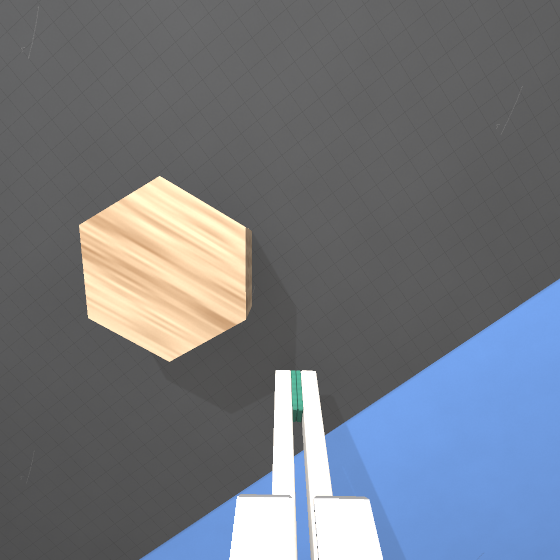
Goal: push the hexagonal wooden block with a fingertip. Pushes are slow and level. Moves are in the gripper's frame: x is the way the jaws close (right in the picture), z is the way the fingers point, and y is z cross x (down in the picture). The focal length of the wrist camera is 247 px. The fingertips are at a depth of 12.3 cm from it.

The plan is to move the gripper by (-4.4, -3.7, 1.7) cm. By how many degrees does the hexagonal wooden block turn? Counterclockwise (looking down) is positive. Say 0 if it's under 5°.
0

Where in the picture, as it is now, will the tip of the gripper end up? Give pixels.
(205, 294)

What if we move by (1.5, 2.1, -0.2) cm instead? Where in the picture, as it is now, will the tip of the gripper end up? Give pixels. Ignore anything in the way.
(320, 405)

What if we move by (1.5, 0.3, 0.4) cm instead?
(324, 373)
